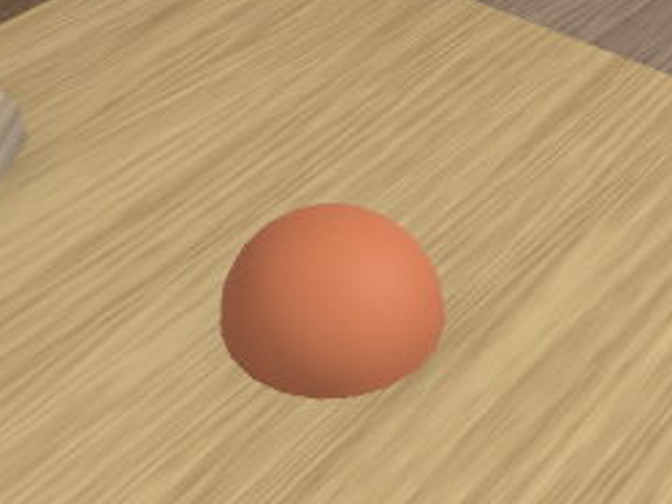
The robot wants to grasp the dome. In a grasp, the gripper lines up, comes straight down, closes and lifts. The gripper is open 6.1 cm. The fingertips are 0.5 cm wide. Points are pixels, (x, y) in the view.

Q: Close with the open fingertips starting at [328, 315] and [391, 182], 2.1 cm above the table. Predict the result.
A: A finger hits the dome on the way in.
